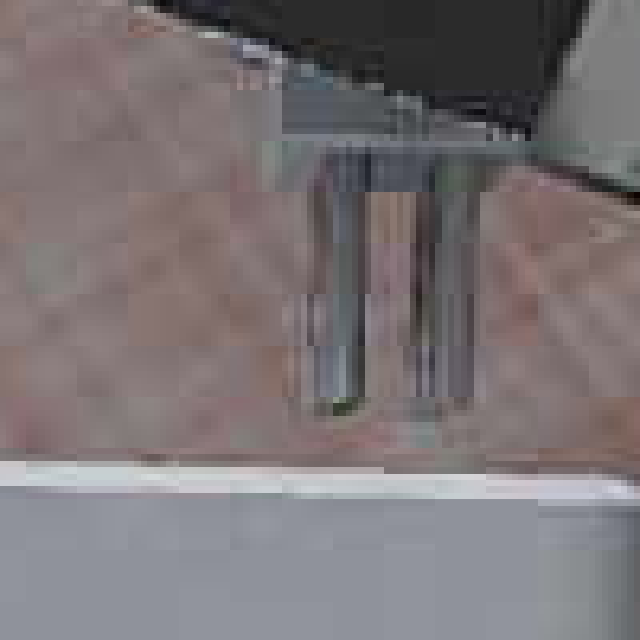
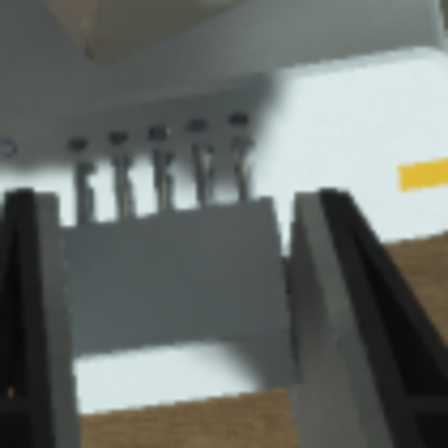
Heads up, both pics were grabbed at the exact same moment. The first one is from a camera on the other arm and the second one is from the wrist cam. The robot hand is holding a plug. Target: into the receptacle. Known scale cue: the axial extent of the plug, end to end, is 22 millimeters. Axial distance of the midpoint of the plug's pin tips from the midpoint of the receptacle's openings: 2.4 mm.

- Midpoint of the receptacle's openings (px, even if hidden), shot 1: (379, 484)
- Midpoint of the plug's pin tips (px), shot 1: (384, 411)
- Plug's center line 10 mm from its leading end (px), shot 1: (394, 108)
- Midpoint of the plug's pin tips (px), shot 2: (162, 166)
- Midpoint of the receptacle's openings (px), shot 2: (160, 146)
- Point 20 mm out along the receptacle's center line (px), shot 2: (178, 332)
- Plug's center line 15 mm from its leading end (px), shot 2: (175, 305)
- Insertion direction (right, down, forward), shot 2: [0.00, -0.77, 0.64]
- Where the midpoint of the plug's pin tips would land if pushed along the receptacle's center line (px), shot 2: (160, 145)
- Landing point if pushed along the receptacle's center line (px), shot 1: (382, 484)

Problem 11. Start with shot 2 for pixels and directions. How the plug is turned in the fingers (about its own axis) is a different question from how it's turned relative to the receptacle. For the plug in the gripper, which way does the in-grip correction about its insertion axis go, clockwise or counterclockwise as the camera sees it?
clockwise

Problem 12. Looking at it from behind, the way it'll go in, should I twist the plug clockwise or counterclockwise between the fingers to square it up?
clockwise

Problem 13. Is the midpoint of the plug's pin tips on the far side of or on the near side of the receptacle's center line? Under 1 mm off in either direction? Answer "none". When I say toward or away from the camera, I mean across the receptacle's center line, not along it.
none

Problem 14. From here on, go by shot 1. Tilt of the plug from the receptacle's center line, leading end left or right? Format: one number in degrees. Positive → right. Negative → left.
0
